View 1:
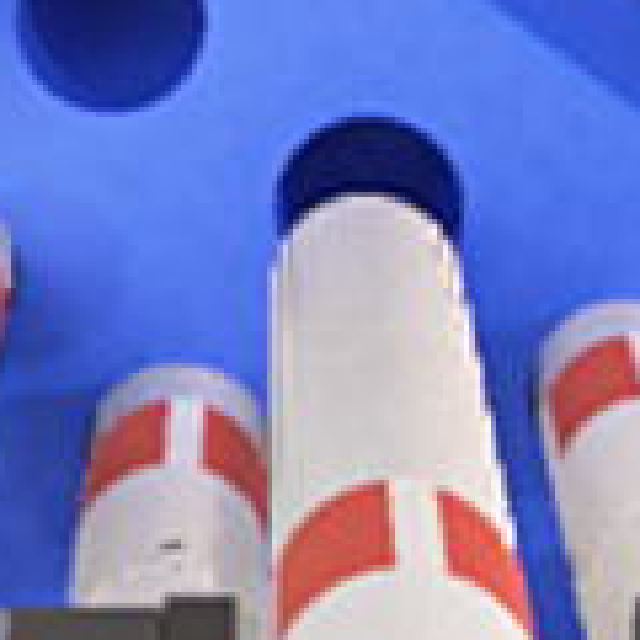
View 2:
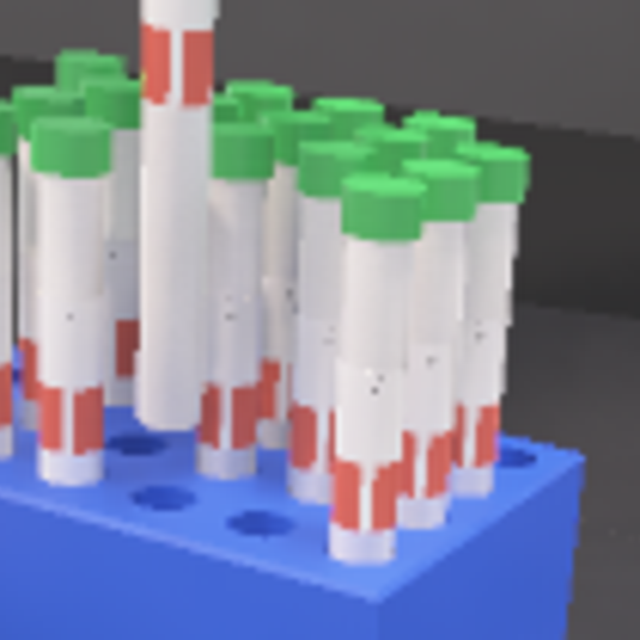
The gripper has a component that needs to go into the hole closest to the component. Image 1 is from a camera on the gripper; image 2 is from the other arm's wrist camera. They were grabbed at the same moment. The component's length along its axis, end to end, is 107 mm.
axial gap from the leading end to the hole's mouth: 13.5 mm
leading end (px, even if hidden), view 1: [365, 285]
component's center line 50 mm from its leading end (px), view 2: [177, 118]
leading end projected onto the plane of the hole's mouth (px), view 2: [168, 496]

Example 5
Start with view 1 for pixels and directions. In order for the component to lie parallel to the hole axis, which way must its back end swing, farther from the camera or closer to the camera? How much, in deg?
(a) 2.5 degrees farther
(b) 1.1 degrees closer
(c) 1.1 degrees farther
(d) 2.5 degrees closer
a
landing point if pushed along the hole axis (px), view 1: [359, 219]
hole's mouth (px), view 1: [368, 207]
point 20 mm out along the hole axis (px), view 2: [167, 384]
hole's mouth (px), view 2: [164, 498]

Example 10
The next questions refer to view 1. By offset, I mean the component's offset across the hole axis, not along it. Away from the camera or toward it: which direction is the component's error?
Away from the camera.

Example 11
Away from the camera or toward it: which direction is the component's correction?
Toward the camera.
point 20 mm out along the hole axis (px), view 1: [378, 309]
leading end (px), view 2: [169, 420]

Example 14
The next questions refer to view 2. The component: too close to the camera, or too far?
Too far

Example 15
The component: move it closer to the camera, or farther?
Closer
